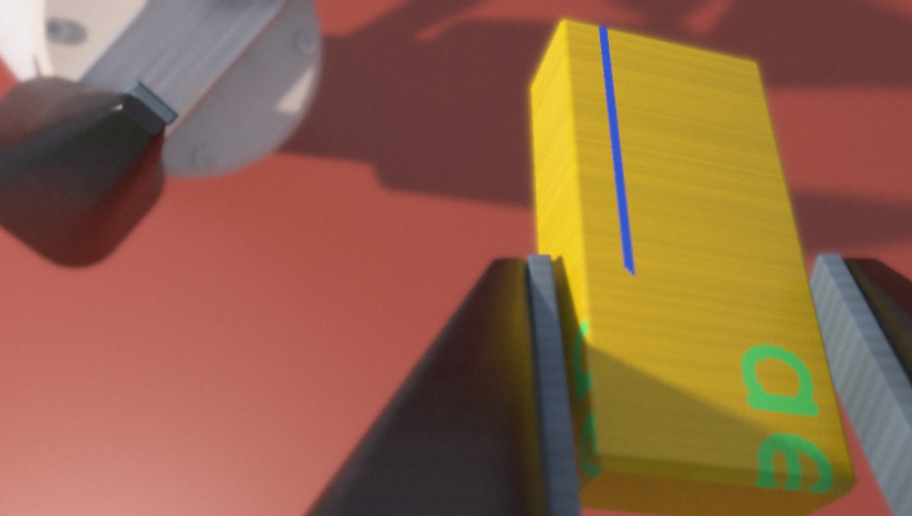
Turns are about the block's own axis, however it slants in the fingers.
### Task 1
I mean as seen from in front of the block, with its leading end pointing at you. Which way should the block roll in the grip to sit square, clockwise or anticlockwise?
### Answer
clockwise
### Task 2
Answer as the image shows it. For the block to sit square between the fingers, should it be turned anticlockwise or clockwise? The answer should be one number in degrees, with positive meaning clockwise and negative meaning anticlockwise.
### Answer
-15.3
